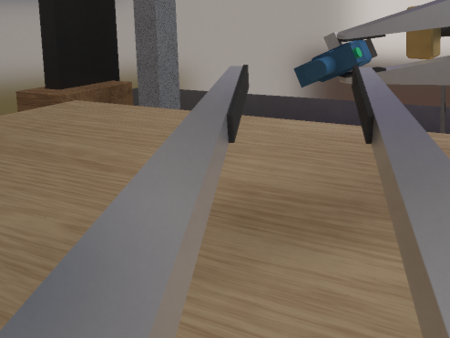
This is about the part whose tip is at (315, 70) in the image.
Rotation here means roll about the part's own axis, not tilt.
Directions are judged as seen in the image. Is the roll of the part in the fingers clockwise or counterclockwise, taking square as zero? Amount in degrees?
23 deg counterclockwise
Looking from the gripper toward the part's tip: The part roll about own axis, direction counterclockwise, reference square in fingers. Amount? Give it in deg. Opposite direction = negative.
-23
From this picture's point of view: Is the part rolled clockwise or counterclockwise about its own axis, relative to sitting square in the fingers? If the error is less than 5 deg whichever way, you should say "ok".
Counterclockwise
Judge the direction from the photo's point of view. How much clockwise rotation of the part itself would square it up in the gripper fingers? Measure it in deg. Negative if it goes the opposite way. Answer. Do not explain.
23
